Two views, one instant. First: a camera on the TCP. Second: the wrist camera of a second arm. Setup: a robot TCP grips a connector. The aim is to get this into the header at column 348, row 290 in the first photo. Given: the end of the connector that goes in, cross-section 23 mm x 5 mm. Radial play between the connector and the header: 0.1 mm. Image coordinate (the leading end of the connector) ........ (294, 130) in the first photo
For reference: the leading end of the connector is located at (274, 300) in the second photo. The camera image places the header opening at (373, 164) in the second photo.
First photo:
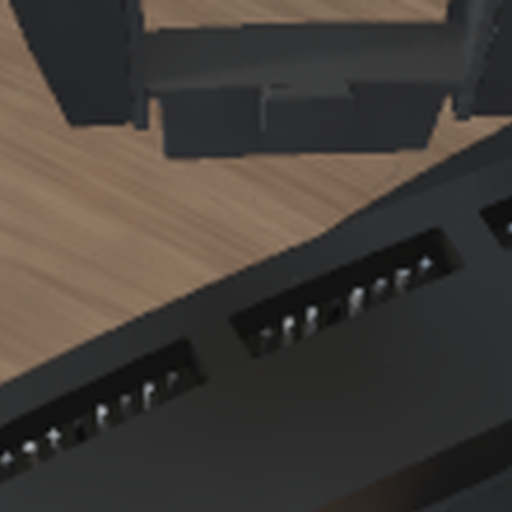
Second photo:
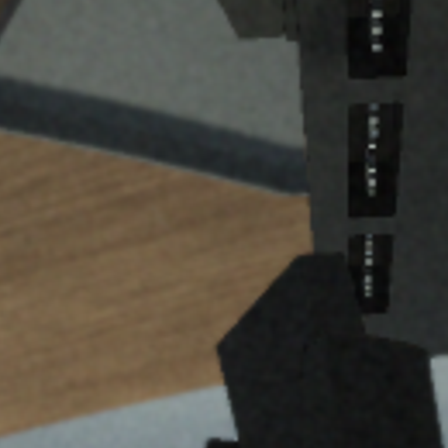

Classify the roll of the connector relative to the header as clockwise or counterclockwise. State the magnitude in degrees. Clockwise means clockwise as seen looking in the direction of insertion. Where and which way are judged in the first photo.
clockwise, 24°
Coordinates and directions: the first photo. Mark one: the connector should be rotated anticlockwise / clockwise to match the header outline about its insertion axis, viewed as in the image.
anticlockwise
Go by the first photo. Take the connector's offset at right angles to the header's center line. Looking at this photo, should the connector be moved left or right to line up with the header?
It should be moved right.
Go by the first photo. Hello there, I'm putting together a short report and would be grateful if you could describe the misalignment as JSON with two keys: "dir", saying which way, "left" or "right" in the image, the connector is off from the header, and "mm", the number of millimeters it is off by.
{"dir": "left", "mm": 7}
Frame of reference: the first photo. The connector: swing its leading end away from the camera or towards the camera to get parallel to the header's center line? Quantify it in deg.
towards, 11°
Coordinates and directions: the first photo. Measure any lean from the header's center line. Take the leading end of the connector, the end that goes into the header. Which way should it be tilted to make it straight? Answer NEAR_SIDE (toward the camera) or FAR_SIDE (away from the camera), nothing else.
NEAR_SIDE
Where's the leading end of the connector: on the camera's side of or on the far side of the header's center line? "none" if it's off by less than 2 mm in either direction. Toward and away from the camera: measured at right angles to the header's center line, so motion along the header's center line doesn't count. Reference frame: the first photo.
far side
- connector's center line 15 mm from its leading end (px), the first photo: (303, 68)
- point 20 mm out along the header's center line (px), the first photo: (367, 189)
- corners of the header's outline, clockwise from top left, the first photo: (226, 317), (440, 224), (467, 267), (253, 360)
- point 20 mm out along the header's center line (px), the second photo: (389, 341)
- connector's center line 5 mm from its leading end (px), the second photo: (286, 347)
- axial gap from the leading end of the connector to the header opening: 15 mm
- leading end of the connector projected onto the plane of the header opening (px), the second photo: (267, 174)
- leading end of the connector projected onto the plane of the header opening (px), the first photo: (287, 206)
